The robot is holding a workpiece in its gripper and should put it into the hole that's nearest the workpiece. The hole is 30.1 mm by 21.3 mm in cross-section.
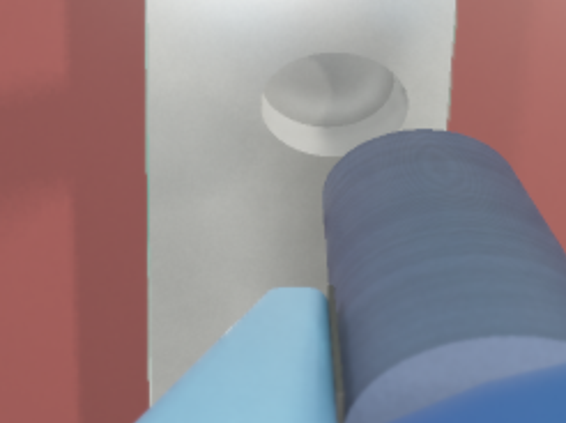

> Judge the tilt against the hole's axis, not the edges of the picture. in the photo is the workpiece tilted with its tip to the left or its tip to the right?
right
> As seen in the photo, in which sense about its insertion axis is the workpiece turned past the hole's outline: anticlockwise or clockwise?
anticlockwise
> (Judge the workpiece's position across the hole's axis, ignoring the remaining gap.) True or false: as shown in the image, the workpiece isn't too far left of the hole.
True
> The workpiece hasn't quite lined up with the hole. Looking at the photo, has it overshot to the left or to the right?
It has overshot to the right.
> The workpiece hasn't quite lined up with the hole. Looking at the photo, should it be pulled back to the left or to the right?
It should be pulled back to the left.
